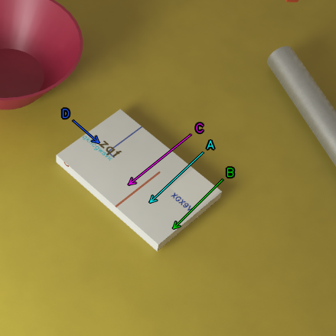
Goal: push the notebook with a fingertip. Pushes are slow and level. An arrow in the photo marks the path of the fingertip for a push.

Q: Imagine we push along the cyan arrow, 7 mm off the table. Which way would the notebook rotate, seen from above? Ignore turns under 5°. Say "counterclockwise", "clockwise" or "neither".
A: clockwise
